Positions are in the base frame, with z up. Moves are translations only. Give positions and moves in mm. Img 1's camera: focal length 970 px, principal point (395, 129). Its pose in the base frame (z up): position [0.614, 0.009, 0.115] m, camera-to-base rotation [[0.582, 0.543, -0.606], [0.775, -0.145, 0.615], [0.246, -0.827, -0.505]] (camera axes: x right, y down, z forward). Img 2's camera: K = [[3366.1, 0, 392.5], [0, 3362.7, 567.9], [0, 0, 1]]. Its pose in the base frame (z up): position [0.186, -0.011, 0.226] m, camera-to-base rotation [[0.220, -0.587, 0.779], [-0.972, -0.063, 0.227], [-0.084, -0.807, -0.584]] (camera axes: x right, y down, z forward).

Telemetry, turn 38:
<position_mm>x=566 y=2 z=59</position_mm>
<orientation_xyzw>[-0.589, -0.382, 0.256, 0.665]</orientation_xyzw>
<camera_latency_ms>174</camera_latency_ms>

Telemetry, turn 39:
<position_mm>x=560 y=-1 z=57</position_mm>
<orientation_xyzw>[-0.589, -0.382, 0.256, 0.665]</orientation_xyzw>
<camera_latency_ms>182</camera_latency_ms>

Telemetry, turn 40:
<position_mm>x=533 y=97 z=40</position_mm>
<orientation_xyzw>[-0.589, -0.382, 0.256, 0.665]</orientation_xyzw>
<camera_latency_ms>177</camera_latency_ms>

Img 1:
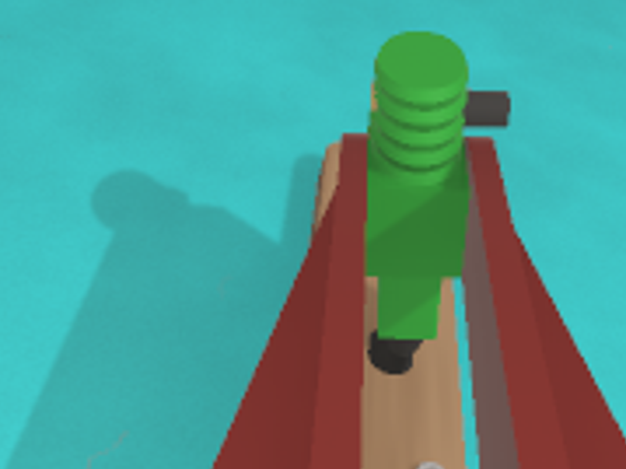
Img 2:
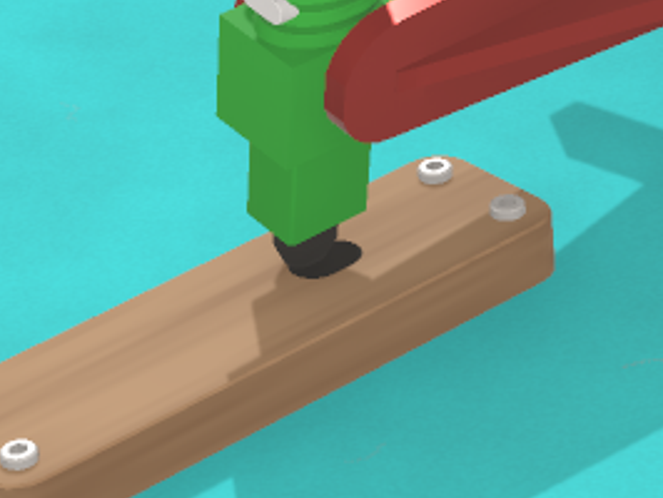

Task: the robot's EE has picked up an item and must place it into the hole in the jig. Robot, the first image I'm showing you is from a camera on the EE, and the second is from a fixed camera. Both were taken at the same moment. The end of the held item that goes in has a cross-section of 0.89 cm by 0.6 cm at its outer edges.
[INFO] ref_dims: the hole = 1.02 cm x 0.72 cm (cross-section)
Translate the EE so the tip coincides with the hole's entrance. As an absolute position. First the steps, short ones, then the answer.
Now at x=533 y=97 z=40
Move by x=0 y=-3 z=-1
x: 533 + 0 = 533
y: 97 - 3 = 94
z: 40 - 1 = 39
So: x=533 y=94 z=39

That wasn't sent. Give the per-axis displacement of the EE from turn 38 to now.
x=-33 y=95 z=-19
